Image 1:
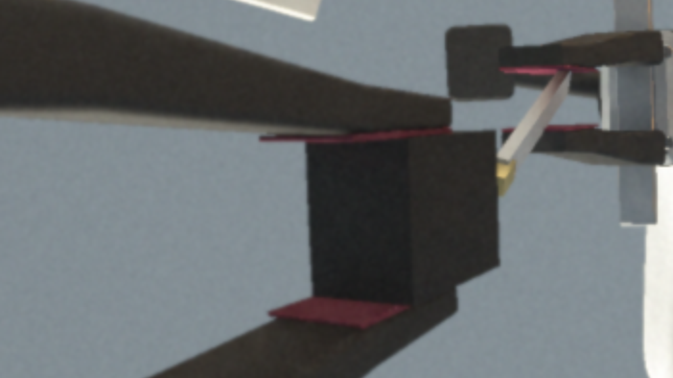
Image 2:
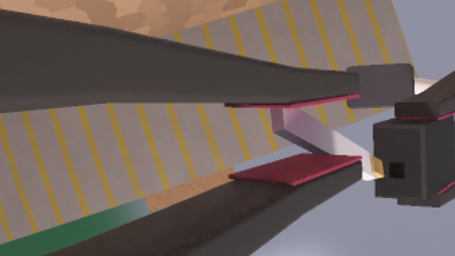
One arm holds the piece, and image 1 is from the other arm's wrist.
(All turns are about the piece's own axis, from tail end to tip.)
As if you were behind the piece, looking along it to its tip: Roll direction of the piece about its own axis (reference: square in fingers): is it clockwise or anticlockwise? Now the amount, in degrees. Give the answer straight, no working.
Anticlockwise, 16.4°
